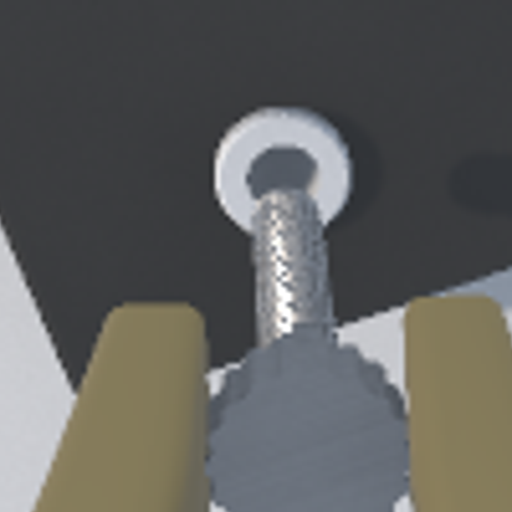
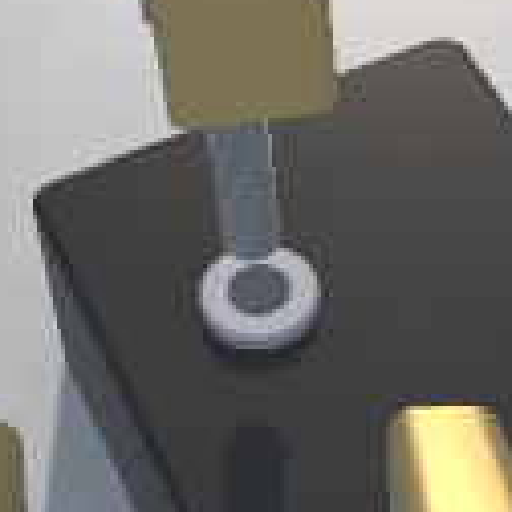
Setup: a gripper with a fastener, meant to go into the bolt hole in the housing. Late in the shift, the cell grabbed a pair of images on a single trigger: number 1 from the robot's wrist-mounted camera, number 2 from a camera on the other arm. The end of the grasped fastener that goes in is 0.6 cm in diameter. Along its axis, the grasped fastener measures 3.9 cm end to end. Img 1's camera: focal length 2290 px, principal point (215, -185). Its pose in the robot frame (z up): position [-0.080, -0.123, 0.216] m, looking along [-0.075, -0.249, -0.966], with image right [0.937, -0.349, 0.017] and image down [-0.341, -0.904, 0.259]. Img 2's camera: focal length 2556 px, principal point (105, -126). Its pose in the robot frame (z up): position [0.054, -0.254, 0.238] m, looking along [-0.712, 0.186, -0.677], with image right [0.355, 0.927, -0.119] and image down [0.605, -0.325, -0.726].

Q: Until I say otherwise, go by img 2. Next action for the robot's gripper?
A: It's lined up and straight, so slide it straight in.
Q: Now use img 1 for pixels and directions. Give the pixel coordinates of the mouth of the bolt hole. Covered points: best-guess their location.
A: (283, 179)
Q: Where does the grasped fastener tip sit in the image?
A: (286, 217)
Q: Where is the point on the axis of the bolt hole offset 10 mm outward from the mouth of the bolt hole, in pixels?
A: (289, 228)
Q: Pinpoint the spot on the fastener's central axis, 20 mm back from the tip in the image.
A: (297, 331)
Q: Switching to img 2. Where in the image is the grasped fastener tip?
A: (252, 239)
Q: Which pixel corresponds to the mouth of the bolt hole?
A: (258, 289)
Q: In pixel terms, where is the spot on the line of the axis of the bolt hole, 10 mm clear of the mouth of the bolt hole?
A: (250, 227)
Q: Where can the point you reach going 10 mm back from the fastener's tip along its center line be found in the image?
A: (243, 174)
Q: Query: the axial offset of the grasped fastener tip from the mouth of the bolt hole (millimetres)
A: 7.9
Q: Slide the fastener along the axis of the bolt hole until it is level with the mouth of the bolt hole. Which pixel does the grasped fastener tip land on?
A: (258, 288)
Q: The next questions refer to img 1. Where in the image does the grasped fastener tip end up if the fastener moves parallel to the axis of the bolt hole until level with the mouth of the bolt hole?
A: (282, 179)
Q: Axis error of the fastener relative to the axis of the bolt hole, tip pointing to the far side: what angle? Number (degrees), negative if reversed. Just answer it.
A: 0
